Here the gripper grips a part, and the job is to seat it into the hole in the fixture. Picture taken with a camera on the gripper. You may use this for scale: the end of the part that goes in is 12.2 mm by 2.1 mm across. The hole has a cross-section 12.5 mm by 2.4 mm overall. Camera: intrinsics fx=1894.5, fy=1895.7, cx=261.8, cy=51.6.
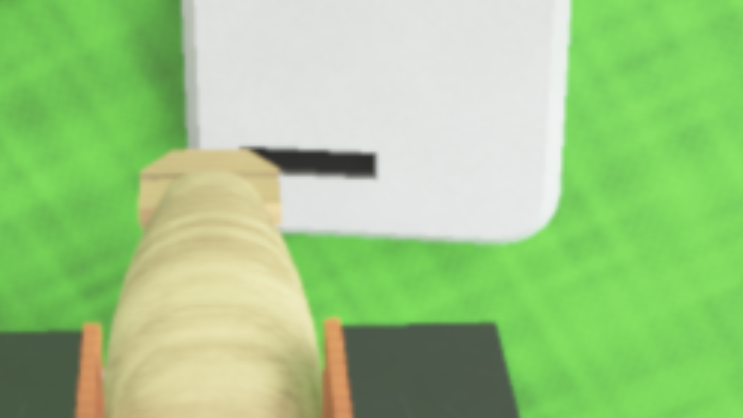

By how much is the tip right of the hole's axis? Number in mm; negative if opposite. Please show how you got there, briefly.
Tip at [209, 155], hole at [308, 162]
Gap along the axis ≈ 6.8 mm
Pushed straight in, it lands at [220, 119]
Its miss has a component of 95.9 px left
Scale that way ≈ 10.59 px/mm
Offset = 95.9 / 10.59 = 9.1 mm
Answer: -9.1
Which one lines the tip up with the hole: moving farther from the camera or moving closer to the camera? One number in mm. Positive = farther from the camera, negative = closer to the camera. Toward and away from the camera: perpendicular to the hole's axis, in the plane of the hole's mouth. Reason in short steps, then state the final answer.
Tip at [209, 155], hole at [308, 162]
Gap along the axis ≈ 6.8 mm
Pushed straight in, it lands at [220, 119]
Its miss has a component of 18.8 px closer to the camera
Scale that way ≈ 9.2 px/mm
Offset = 18.8 / 9.2 = 2.0 mm
Answer: 2.0
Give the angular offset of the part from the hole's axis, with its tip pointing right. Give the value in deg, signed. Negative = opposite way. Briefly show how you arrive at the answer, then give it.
Tip at [209, 155]
30 mm back along its center line: [212, 347]
If it were straight, that would be at [149, 345]
The difference has a component of 61.9 px right
At about 13.0 px/mm, that's 61.9 / 13.0 = 4.8 mm
Its back end leans asin(4.8 / 30) = 9° that way, so its tip points left
Answer: -9
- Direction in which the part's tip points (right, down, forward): [-0.03, -0.45, 0.89]
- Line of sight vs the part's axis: 30 degrees
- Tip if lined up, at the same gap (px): [300, 199]
